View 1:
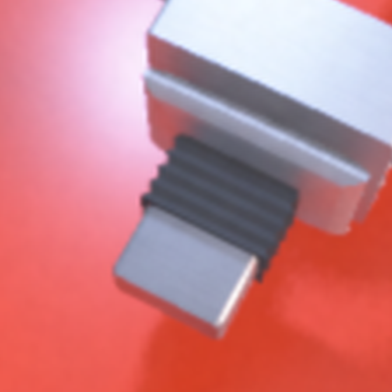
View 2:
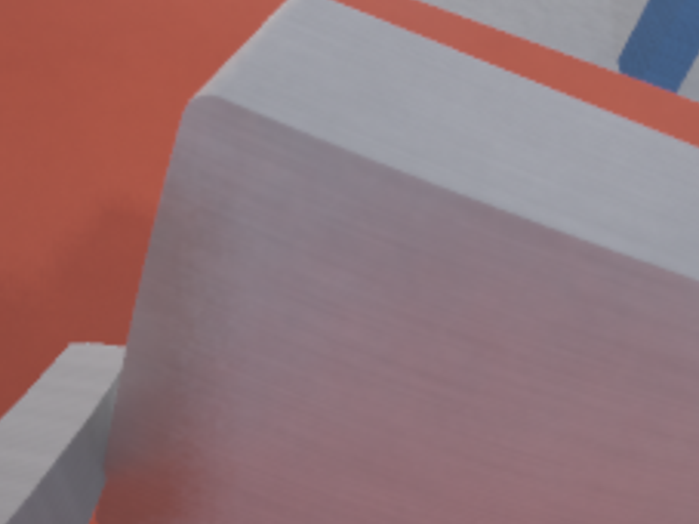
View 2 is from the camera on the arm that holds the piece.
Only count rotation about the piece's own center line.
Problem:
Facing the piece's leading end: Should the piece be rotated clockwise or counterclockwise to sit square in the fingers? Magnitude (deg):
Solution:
clockwise, 23.1 deg
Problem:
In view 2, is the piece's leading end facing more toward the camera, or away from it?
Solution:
away
